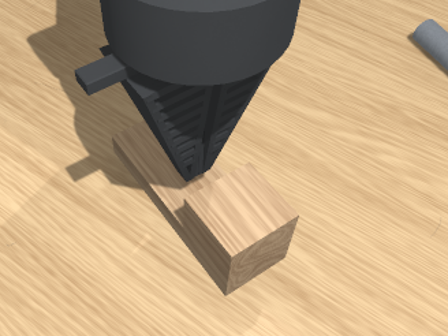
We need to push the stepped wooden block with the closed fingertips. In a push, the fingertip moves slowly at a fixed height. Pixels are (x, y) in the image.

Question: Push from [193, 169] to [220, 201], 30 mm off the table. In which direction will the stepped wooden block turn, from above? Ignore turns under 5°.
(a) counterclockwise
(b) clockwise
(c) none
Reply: c
